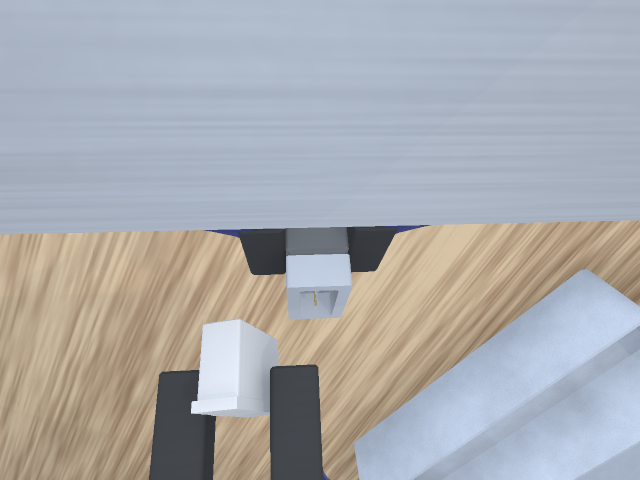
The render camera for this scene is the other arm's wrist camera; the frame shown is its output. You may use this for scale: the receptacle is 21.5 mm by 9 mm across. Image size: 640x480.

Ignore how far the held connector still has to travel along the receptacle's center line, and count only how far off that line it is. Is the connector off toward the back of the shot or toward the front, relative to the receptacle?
Toward the front
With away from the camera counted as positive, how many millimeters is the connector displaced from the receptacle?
-5.6 mm
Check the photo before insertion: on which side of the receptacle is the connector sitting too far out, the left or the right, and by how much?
The left, 17.2 mm
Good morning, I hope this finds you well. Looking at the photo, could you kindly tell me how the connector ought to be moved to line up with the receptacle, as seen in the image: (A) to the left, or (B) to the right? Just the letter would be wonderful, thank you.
B
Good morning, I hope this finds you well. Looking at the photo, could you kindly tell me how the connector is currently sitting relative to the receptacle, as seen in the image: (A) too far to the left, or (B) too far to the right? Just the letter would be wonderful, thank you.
A
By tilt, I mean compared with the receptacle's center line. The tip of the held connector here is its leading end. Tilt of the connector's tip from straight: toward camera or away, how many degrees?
Away, 2°
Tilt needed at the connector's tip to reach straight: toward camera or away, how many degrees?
Toward, 2°
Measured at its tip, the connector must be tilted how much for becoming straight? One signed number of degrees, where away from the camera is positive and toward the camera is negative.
-2°
